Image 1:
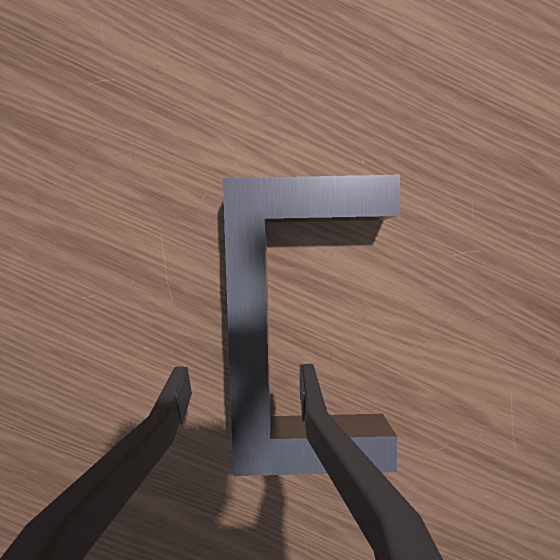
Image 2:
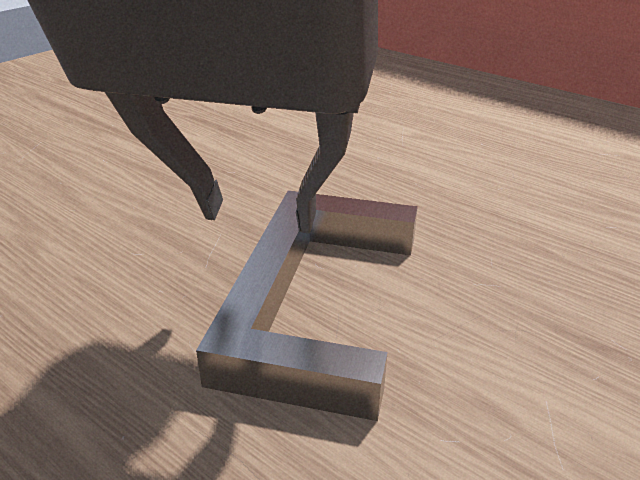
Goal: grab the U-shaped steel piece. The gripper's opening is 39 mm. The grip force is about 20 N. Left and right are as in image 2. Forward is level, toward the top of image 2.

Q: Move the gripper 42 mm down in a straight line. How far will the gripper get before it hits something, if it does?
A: All the way
